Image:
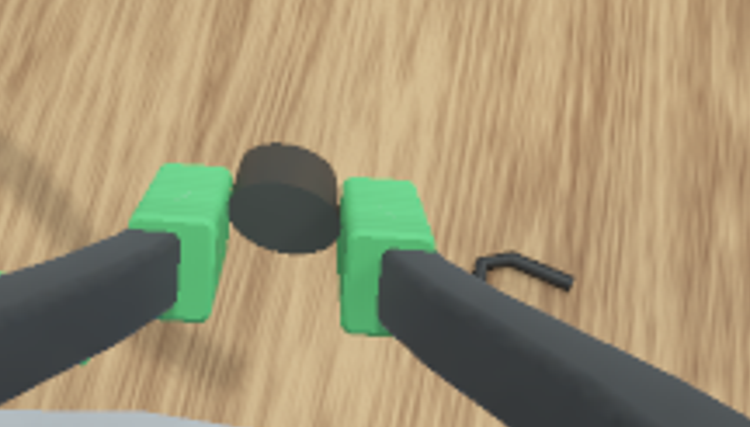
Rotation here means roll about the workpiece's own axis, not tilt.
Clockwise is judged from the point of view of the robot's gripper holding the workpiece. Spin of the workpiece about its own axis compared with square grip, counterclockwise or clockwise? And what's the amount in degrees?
Clockwise, 10 deg
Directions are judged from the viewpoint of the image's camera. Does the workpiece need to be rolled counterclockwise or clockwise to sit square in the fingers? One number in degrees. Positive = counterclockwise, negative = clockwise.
10
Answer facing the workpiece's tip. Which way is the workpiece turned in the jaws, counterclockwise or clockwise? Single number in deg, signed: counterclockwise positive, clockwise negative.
10
